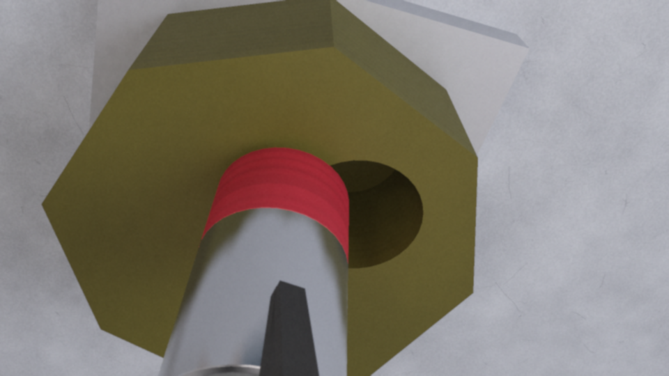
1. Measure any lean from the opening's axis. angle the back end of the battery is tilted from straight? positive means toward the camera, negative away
-3°
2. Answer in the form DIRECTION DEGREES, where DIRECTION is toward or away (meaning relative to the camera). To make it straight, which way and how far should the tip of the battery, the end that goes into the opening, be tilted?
away 3
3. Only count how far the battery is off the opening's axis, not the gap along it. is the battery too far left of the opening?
yes
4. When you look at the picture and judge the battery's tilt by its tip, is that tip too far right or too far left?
The tip is too far right.
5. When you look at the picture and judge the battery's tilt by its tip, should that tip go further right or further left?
The tip should go further left.
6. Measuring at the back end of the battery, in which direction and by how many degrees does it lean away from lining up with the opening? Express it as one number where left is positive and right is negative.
+3°
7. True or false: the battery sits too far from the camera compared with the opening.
False
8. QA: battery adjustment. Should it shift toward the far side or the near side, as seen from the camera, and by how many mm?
Far side, 6.3 mm
